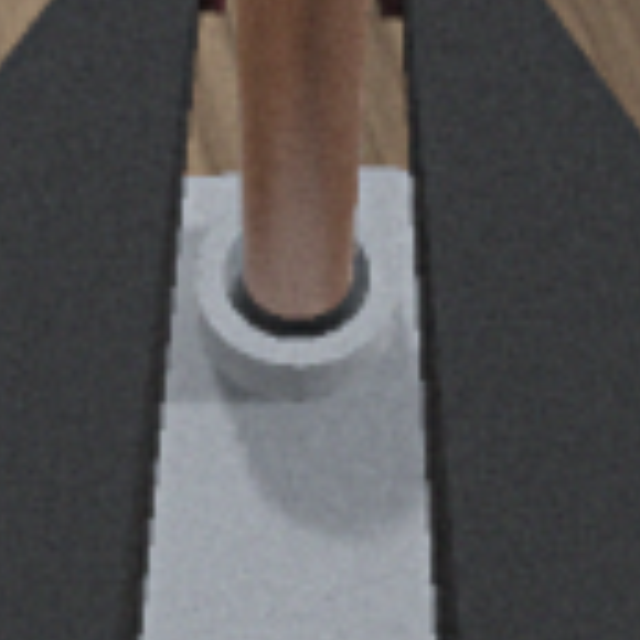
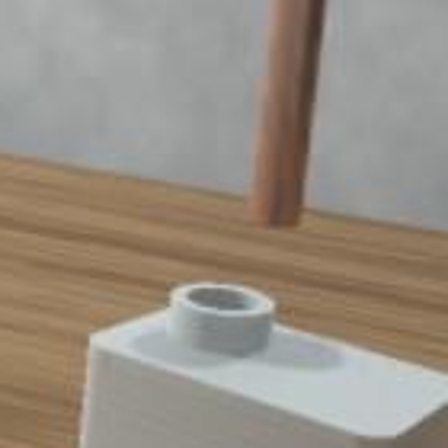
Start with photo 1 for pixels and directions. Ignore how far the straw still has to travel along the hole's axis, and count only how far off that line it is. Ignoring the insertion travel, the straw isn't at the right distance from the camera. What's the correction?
Move it farther from the camera.
